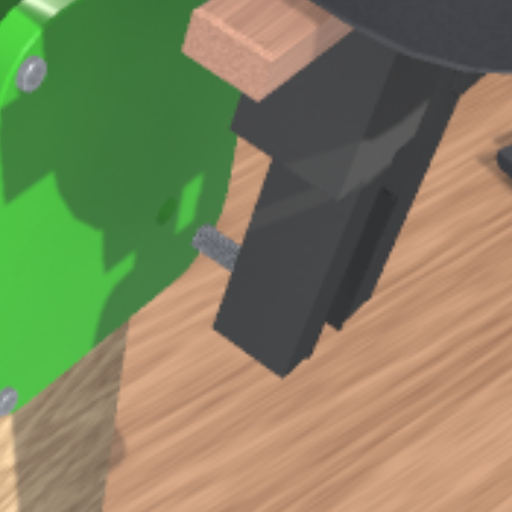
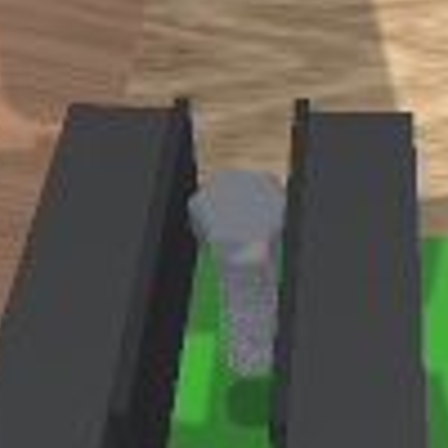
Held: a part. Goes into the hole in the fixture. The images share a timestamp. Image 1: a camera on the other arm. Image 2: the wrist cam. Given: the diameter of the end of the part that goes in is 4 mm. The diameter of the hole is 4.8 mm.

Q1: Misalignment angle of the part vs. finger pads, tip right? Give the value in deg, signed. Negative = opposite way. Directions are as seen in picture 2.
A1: -2

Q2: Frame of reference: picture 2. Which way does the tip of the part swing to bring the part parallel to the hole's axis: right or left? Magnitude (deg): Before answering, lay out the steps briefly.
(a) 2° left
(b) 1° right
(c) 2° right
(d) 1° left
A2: Tip at (249, 354)
10 mm back along its center line: (245, 273)
If it were straight, that would be at (239, 280)
The difference has a component of 6.5 px right
At about 14.8 px/mm, that's 6.5 / 14.8 = 0.4 mm
Its tail end leans asin(0.4 / 10) = 2° that way, so its tip points left
Final answer: c

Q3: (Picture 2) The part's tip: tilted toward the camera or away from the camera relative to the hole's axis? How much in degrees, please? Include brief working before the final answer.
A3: If it were straight, the part would be seen about 32° from end-on
It's seen about 35° from end-on
Its tail end leans 35 - 32 = 3° away from the camera, so its tip points toward the camera
Final answer: toward, 3°

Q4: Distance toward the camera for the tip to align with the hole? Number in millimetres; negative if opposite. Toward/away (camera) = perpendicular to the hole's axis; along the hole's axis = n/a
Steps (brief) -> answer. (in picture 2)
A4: Picture 2: tip at (249, 354), hole at (253, 402)
Picture 1: tip at (200, 235), hole at (167, 210)
Let g be the gap along the axis, d the offset away from picture 2's camera, and s the offset to the right in picture 2
s ≈ 0.2 mm
In picture 2 it looks 3.7 mm out along the axis: 0.5 g + 0.87 d = 3.7
In picture 1 it looks 5.8 mm out along the axis: 0.92 g + 0.32 d - 0.23 s = 5.8
Solving: g = 6.1 mm, d = 0.8 mm
Final answer: 0.8
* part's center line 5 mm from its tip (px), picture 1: (227, 253)
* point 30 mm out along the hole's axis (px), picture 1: (343, 312)
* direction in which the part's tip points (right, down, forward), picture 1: [-0.74, -0.55, 0.40]
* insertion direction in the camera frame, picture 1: [-0.76, -0.49, 0.42]
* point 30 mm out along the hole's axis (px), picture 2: (221, 160)
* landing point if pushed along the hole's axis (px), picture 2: (254, 393)
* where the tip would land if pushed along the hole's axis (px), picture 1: (166, 215)
